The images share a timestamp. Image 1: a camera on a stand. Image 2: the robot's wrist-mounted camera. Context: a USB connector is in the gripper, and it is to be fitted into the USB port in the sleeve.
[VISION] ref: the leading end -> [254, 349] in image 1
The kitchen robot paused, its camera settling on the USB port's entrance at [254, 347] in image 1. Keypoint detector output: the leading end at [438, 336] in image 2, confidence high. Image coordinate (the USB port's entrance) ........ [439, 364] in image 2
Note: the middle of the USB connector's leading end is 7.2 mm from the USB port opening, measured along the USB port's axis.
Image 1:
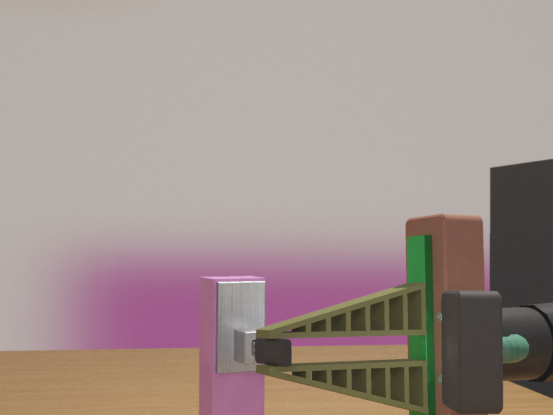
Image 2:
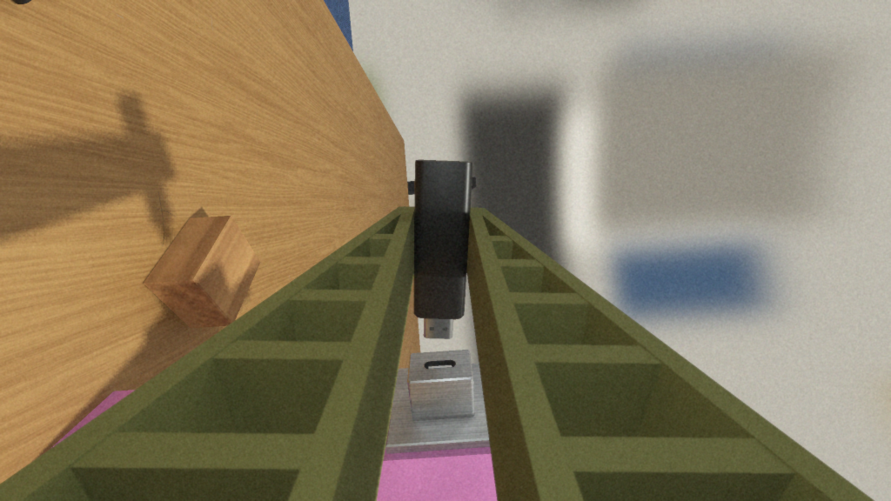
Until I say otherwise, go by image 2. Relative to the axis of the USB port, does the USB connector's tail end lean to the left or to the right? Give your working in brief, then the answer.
Leading end at [438, 336]
30 mm back along its center line: [441, 234]
If it were straight, that would be at [430, 238]
The difference has a component of 12.0 px to the right
At about 3.95 px/mm, that's 12.0 / 3.95 = 3.0 mm
Its tail end leans asin(3.0 / 30) = 6° that way, so its leading end points to the left
Answer: Right

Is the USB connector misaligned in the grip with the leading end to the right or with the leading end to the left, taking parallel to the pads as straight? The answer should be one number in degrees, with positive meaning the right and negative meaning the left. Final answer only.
-1

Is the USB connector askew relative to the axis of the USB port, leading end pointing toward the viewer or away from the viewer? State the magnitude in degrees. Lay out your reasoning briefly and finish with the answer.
If it were straight, the USB connector would be seen about 53° from end-on
It's seen about 58° from end-on
Its tail end leans 58 - 53 = 5° away from the viewer, so its leading end points toward the viewer
Answer: Toward, 5 degrees

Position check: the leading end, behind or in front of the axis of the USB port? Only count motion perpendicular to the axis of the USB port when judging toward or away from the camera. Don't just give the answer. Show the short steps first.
Image 2: leading end at [438, 336], USB port at [439, 364]
Image 1: leading end at [254, 349], USB port at [254, 347]
Let g be the gap along the axis, d the offset away from image 2's camera, and s the offset to the right in image 2
s ≈ 0.1 mm
In image 2 it looks 7.5 mm out along the axis: 0.75 g + 0.66 d = 7.5
In image 1 it looks 0.4 mm out along the axis: 0.44 g - 0.84 d - 0.31 s = 0.4
Solving: g = 7.2 mm, d = 3.2 mm
Answer: Behind
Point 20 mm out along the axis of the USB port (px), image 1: [269, 352]
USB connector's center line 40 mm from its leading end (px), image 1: [280, 352]
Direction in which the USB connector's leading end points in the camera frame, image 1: [-0.35, 0.11, 0.93]
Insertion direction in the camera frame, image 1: [-0.44, 0.01, 0.90]
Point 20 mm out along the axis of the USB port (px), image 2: [434, 304]
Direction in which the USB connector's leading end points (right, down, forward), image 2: [-0.04, 0.95, 0.31]
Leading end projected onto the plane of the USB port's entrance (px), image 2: [439, 357]
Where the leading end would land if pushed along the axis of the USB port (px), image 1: [249, 348]

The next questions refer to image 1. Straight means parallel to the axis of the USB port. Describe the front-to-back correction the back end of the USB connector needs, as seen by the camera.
Leaning away from the camera

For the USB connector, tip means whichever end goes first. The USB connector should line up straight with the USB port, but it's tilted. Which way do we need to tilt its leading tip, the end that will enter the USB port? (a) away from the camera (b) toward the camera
b
